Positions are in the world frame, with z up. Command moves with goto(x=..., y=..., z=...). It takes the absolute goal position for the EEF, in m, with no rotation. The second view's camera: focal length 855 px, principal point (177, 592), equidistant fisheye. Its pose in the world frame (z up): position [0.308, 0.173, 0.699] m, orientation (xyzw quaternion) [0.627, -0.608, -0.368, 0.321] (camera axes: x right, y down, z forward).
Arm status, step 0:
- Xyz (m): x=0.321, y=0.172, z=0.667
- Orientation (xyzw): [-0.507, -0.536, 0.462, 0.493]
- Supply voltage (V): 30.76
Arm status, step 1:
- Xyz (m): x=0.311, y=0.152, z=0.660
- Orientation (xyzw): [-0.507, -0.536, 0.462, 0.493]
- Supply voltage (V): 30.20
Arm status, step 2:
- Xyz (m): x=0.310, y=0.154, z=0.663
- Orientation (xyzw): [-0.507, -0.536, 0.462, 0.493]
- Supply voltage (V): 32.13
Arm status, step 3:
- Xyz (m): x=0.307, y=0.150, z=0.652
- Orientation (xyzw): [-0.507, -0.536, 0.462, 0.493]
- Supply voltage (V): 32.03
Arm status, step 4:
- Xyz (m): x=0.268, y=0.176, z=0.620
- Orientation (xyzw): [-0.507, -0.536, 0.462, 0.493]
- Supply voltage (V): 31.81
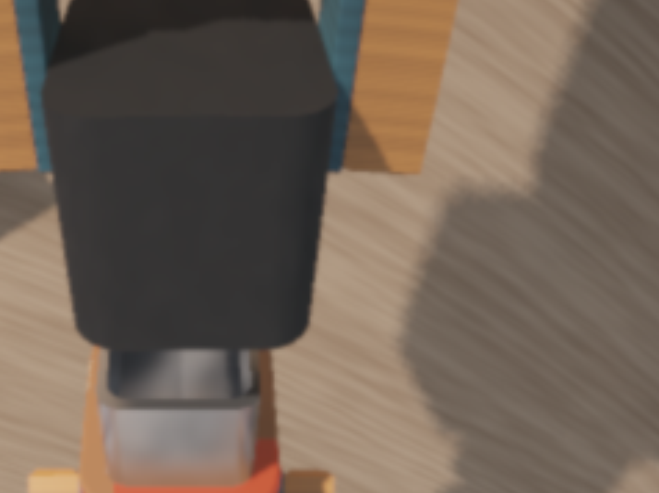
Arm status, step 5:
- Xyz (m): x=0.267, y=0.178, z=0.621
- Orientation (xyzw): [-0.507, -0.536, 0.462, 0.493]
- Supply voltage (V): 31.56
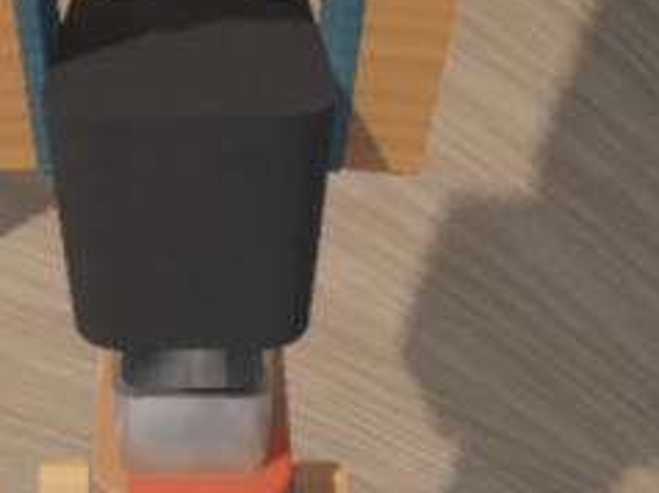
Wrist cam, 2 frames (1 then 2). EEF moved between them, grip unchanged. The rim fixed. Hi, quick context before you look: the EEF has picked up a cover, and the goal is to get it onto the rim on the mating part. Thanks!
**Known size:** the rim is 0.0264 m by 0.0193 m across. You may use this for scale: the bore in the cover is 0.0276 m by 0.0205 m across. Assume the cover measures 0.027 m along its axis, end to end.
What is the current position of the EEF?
x=0.267, y=0.178, z=0.621
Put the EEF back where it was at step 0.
goto(x=0.321, y=0.172, z=0.667)
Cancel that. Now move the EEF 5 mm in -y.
goto(x=0.267, y=0.173, z=0.621)
